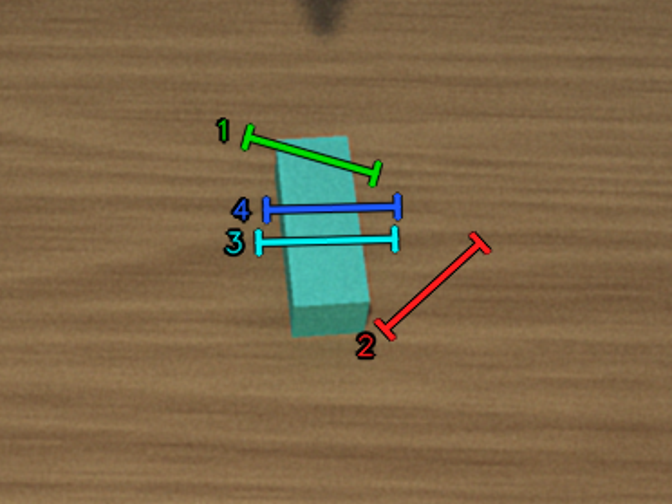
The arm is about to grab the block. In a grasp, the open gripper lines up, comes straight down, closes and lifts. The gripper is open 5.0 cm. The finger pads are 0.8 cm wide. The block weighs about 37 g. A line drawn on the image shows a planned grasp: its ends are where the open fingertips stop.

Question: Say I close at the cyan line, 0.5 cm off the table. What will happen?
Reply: It's held firmly, and lifts cleanly.
